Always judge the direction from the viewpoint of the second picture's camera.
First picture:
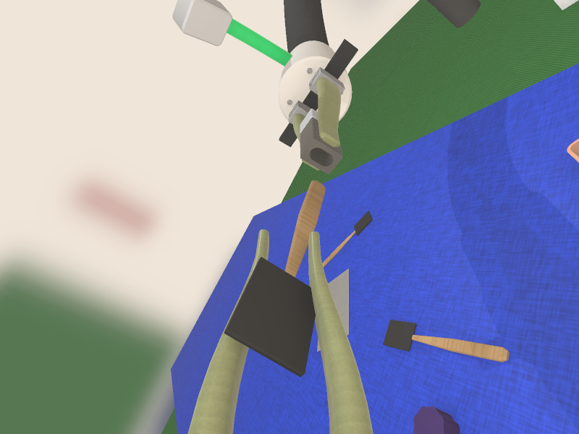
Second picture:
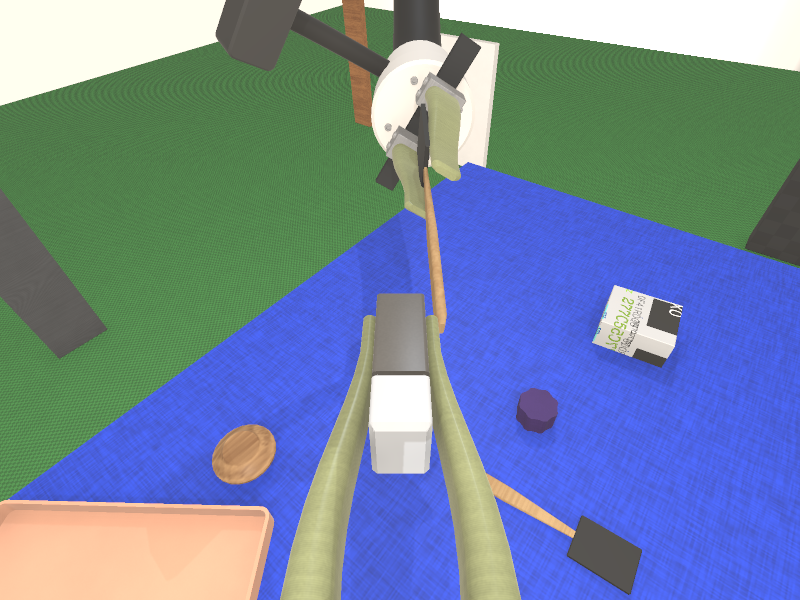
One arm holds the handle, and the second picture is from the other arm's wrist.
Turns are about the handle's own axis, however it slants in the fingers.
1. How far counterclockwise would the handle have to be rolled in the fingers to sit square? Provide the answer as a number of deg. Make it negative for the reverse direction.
-29.1

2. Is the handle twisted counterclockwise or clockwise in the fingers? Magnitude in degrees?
29.1° counterclockwise

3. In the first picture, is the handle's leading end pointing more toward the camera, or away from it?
Away

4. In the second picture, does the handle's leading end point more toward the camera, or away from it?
Toward
